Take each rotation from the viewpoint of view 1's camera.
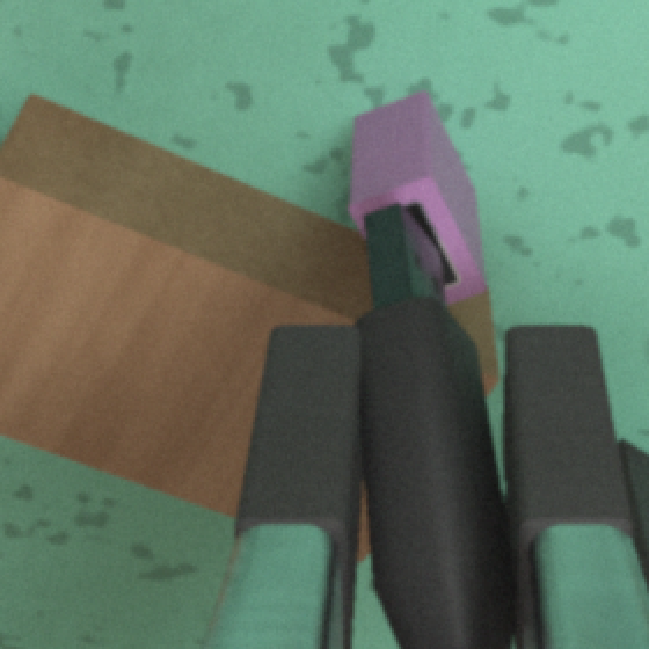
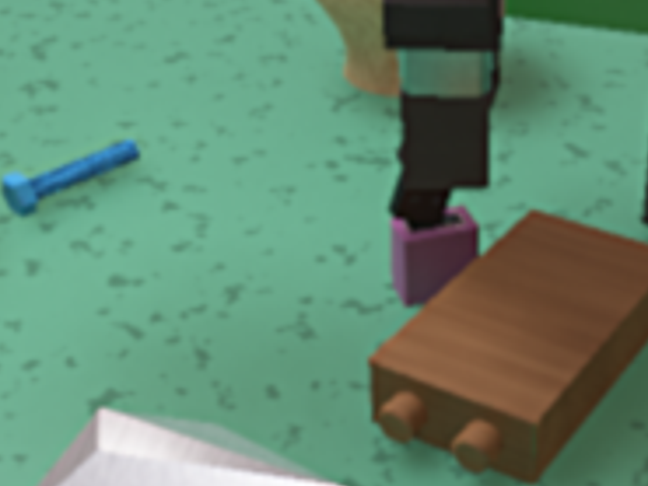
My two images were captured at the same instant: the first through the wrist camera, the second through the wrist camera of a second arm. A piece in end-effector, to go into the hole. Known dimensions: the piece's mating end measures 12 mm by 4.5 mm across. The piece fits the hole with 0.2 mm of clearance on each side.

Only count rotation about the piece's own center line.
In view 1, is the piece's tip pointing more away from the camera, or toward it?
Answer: Away
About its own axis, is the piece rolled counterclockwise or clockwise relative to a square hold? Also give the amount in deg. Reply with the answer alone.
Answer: 22 degrees counterclockwise
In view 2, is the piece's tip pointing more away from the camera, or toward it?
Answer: Away
